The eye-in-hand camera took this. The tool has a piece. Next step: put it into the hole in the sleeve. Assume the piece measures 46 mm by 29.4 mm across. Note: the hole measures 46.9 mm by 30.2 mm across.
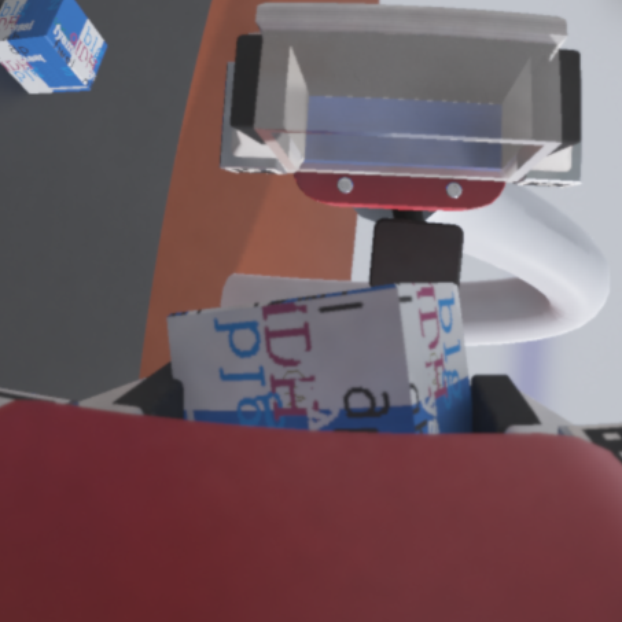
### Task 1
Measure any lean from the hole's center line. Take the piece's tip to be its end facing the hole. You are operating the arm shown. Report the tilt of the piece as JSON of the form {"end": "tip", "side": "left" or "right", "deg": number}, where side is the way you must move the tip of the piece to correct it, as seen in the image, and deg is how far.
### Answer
{"end": "tip", "side": "right", "deg": 9.9}
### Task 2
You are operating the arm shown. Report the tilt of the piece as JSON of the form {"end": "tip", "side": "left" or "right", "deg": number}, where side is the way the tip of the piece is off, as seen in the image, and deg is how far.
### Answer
{"end": "tip", "side": "left", "deg": 9.9}
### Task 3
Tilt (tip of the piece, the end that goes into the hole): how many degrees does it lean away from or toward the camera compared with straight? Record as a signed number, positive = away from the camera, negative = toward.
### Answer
2.8°
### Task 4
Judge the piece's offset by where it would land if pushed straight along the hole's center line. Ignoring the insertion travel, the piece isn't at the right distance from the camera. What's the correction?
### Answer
Move it farther from the camera.
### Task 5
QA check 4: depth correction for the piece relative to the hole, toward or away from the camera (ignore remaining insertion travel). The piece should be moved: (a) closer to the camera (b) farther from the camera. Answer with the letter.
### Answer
b
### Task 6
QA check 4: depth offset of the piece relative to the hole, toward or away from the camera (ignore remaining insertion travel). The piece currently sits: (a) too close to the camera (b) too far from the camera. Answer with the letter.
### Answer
a
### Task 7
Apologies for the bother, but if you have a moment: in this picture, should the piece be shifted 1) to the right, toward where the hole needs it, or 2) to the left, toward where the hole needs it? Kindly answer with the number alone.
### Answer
1
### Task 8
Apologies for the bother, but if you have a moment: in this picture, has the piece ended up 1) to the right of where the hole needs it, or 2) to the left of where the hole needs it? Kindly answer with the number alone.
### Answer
2
